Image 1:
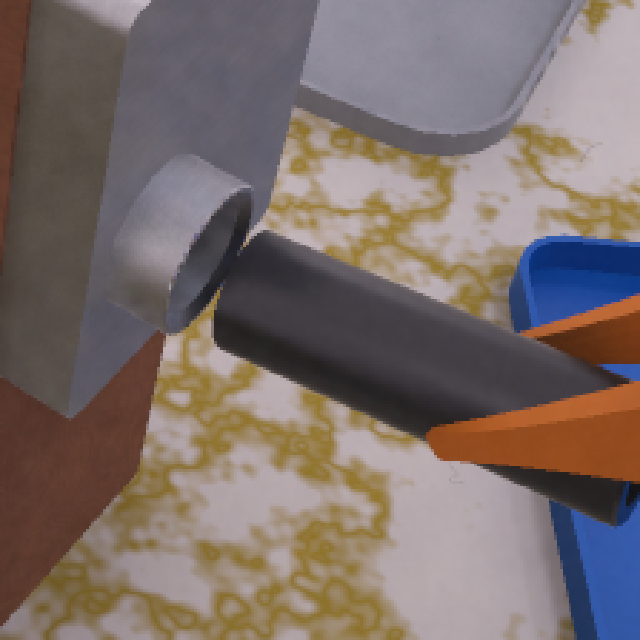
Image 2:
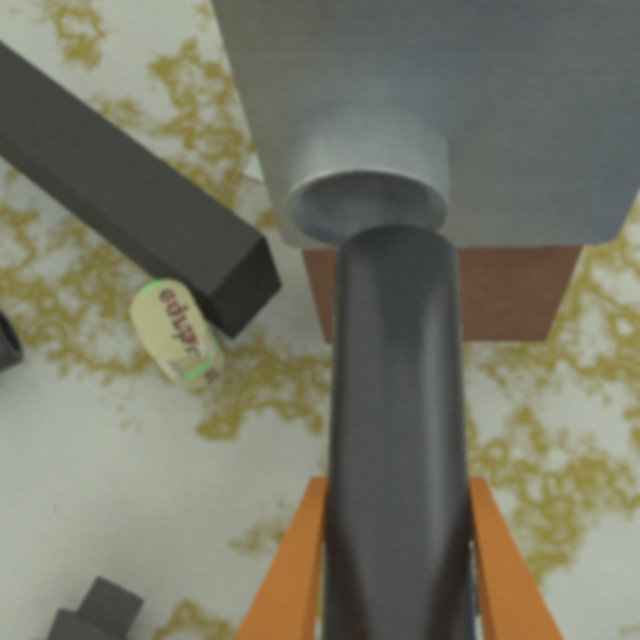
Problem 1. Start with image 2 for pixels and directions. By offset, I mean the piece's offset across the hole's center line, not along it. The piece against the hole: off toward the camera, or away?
away
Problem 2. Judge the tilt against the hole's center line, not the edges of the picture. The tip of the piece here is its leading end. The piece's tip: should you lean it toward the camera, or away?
toward
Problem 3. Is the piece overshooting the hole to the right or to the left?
right
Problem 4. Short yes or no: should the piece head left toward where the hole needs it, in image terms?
Yes
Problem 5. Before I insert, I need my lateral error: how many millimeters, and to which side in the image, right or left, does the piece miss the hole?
6.3 mm, right
